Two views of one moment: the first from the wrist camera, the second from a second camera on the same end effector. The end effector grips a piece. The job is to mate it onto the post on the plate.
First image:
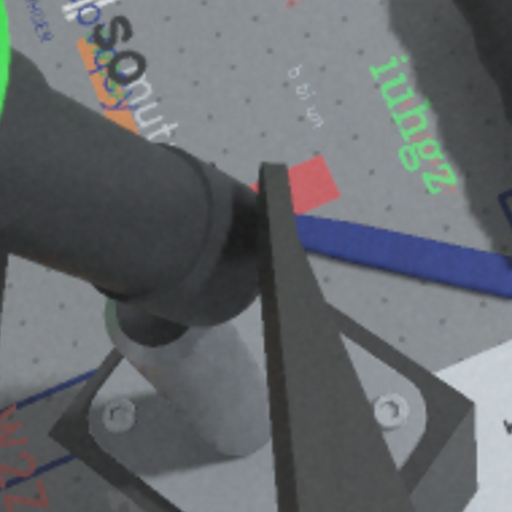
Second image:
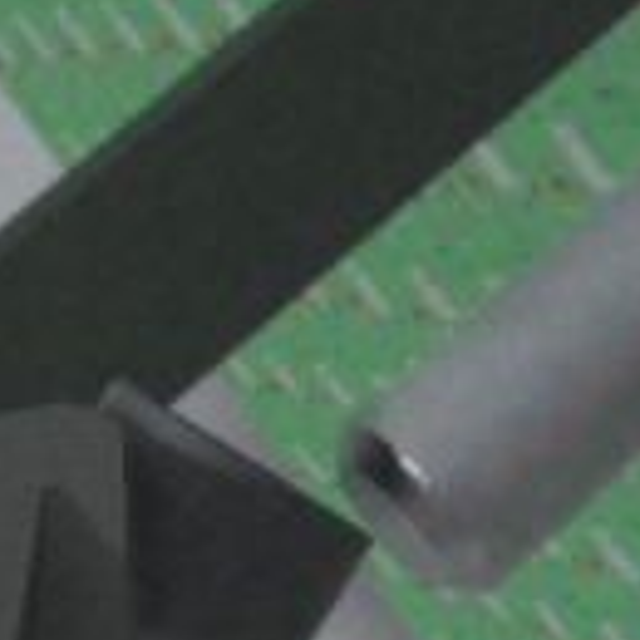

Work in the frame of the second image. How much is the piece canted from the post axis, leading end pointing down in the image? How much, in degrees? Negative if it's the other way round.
-17

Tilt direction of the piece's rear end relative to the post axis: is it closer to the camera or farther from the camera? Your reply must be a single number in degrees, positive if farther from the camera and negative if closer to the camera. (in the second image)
12

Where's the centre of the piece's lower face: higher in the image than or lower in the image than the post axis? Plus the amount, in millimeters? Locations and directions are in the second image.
higher, 8.2 mm
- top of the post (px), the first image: (155, 306)
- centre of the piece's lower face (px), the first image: (209, 252)
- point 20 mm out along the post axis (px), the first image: (112, 251)
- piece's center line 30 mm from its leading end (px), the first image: (43, 177)
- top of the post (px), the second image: (393, 528)
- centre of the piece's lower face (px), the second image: (247, 457)
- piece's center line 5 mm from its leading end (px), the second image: (198, 535)
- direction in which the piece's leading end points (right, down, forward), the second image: [0.53, -0.85, -0.04]
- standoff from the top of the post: 3.7 mm
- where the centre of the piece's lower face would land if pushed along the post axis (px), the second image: (297, 414)
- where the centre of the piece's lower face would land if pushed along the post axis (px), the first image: (215, 262)

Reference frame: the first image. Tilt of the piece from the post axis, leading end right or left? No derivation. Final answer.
right

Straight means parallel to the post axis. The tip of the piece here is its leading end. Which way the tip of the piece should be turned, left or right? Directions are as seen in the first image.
It should be turned to the left.
